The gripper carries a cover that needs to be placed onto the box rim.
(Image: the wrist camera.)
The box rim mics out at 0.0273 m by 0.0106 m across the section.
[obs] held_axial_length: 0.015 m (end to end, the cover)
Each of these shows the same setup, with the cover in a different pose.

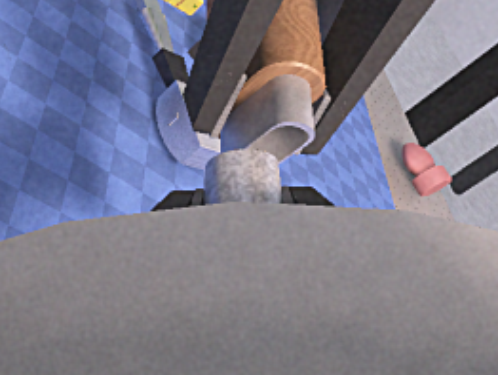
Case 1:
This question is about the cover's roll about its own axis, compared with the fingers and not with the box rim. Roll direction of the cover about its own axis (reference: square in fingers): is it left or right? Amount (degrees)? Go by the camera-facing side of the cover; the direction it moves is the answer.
5° right
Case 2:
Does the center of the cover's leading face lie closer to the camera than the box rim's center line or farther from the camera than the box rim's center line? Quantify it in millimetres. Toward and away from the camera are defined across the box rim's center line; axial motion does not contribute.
1.7 mm closer
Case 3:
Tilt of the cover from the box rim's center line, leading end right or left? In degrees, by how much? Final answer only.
3° left
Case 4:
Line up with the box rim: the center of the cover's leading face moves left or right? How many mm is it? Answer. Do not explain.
6.3 mm right
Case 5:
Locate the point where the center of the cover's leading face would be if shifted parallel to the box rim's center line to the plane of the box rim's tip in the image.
[238, 150]
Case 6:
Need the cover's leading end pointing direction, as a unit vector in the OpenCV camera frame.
[-0.09, -0.88, 0.46]
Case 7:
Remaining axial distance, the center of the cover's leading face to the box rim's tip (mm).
9.1 mm

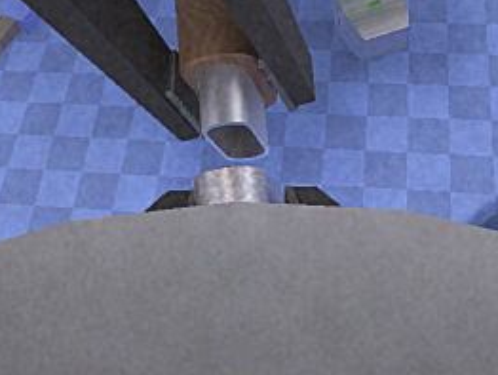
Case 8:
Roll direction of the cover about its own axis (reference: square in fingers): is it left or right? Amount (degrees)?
13° left
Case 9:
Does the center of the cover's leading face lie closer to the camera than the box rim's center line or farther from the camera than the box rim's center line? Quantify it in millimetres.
0.9 mm closer
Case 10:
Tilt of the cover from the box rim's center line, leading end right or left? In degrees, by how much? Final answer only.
0°
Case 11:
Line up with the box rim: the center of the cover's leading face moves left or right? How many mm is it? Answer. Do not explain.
0.2 mm right
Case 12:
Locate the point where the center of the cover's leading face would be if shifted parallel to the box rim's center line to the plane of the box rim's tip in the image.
[236, 141]
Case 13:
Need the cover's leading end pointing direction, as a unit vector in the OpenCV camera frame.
[-0.11, -0.96, 0.28]
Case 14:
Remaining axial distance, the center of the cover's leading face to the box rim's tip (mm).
10.2 mm

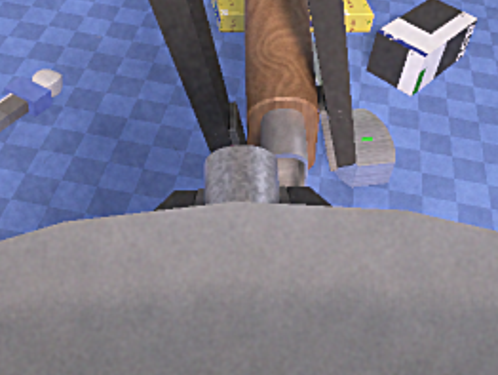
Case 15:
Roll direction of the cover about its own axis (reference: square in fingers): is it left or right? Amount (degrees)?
0°
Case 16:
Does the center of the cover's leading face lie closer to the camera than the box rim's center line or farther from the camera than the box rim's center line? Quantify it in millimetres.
13.2 mm closer
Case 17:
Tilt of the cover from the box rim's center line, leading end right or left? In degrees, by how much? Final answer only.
1° left
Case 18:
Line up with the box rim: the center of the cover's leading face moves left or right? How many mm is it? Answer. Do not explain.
9.8 mm right
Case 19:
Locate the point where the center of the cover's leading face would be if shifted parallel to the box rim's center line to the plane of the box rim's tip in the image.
[241, 156]
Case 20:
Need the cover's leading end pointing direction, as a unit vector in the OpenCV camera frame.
[-0.04, -0.85, 0.52]
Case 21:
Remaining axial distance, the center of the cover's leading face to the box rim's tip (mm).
7.8 mm

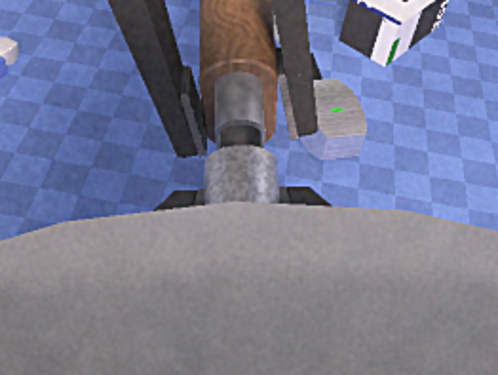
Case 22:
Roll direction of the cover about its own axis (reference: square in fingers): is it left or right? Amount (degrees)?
0°
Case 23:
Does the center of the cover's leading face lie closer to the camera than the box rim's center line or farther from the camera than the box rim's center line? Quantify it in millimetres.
0.0 mm
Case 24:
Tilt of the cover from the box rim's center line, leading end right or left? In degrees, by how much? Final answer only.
0°
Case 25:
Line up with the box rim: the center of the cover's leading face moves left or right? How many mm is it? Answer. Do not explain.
0.0 mm
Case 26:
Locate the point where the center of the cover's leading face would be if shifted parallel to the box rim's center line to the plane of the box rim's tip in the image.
[240, 156]
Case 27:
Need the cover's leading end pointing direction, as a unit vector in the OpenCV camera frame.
[-0.04, -0.85, 0.52]
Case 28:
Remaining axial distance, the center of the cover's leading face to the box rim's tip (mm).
7.7 mm

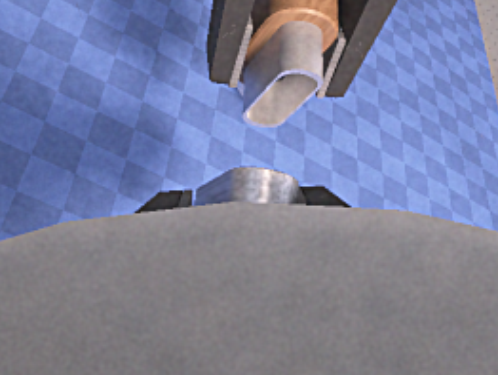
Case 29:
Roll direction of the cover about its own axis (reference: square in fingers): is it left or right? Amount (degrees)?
24° right
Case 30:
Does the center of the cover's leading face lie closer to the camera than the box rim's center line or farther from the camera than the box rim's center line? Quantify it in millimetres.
1.2 mm closer
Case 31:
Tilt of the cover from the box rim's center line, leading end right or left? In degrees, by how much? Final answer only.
5° right
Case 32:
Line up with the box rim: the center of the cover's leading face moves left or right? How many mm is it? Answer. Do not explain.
7.4 mm right
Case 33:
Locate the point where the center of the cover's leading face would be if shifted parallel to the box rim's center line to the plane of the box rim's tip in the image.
[248, 96]
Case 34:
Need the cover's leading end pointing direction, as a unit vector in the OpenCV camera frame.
[0.13, -0.95, 0.28]
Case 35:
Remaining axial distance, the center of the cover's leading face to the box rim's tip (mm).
22.5 mm
